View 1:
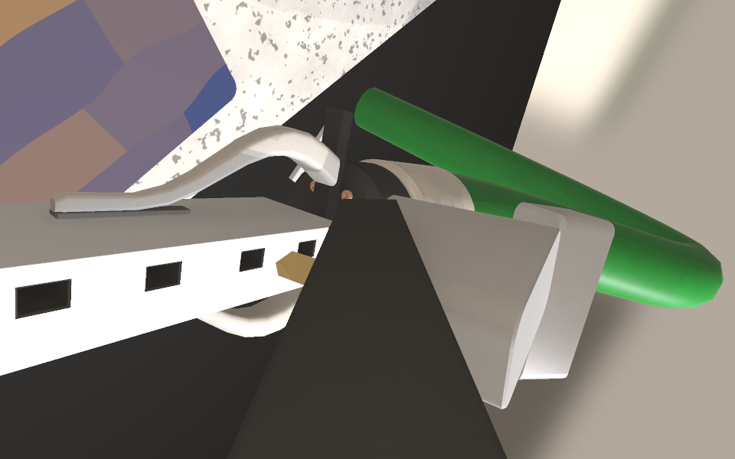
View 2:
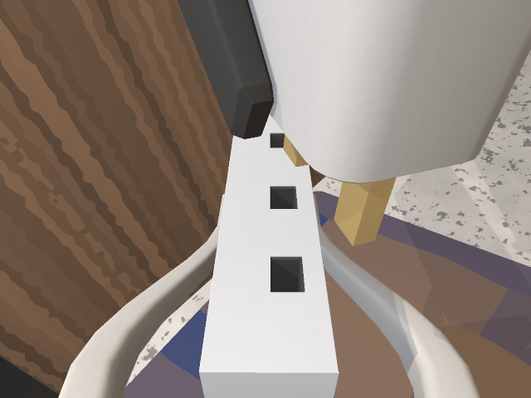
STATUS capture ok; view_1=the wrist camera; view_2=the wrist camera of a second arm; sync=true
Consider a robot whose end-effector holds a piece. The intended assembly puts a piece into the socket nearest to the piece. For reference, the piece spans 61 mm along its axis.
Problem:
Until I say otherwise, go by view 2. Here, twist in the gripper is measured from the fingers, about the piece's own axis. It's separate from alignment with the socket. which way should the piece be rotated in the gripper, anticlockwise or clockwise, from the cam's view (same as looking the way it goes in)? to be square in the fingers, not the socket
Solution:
clockwise
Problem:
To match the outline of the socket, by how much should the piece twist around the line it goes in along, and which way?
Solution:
Clockwise, 21.2°.
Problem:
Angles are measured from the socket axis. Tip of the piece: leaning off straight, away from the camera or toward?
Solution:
Away
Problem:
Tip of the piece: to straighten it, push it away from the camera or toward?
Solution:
Toward
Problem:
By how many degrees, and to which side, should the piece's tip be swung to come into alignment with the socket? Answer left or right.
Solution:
3.7 degrees, right
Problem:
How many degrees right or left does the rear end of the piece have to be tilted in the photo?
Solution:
3.7° left.
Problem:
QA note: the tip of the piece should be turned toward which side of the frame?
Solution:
Right
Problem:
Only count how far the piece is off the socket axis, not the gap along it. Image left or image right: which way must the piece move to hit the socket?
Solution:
Image left
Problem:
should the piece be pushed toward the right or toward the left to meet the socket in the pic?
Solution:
toward the left
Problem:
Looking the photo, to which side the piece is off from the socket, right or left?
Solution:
Right
